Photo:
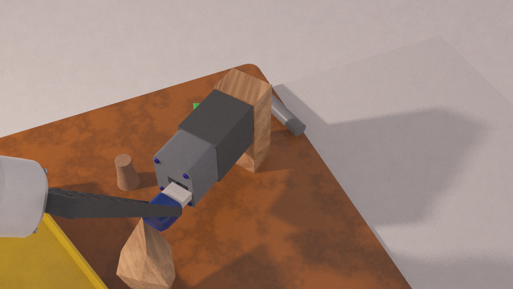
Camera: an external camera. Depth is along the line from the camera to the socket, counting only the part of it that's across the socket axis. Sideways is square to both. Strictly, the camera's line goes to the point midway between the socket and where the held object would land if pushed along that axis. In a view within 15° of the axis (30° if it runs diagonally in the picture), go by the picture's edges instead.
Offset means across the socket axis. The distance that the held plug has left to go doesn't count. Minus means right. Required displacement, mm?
6 mm
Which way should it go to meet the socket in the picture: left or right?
Left
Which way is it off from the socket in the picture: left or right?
Right
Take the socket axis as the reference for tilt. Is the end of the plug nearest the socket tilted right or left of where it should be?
right
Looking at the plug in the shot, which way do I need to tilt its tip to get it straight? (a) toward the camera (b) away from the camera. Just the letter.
a
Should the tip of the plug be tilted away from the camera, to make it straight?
No
